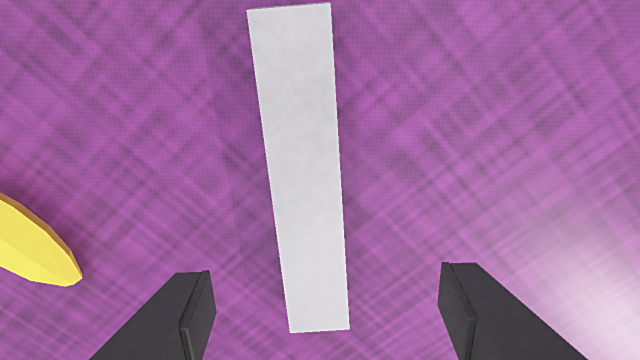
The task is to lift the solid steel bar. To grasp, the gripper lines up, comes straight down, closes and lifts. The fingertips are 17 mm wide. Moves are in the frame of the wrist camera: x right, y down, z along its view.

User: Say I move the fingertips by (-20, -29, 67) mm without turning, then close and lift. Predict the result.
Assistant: It's held firmly, and lifts cleanly.
